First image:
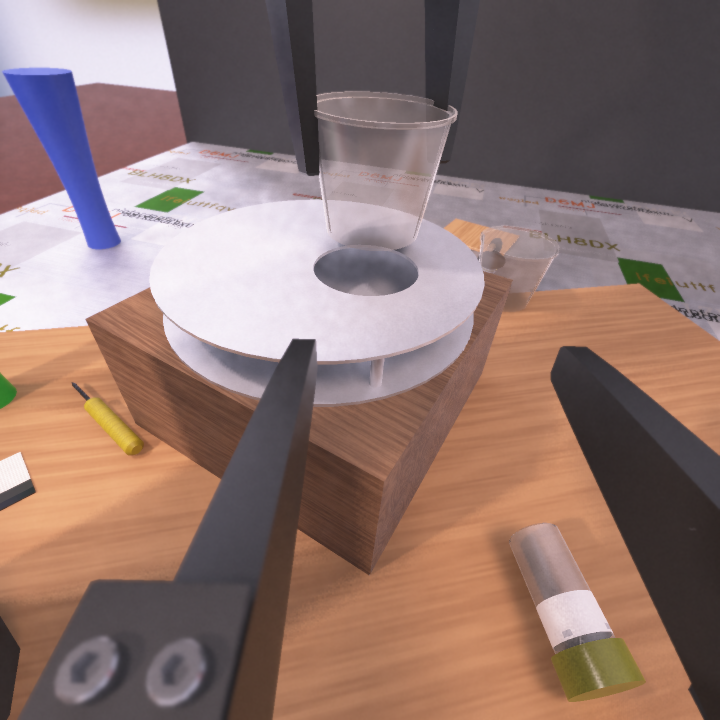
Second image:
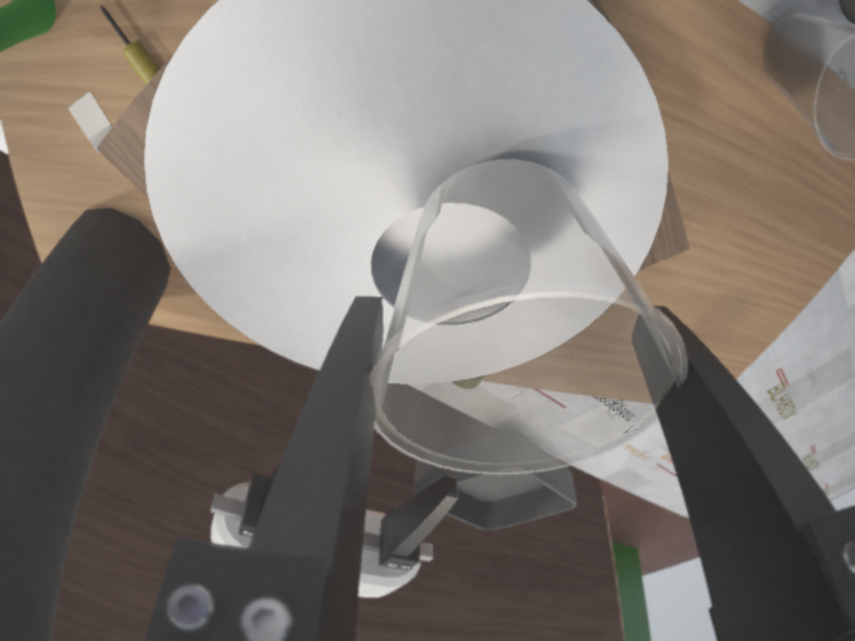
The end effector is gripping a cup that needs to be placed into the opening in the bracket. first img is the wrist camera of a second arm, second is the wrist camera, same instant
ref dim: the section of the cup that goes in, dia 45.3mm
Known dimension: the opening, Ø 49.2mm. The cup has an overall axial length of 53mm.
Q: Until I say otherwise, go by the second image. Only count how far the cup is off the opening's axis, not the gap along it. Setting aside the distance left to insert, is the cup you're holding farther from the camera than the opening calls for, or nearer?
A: Nearer
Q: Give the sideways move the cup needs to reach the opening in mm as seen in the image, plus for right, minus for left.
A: -16 mm
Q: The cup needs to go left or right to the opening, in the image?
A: Left
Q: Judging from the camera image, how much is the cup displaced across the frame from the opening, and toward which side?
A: 16 mm toward the right
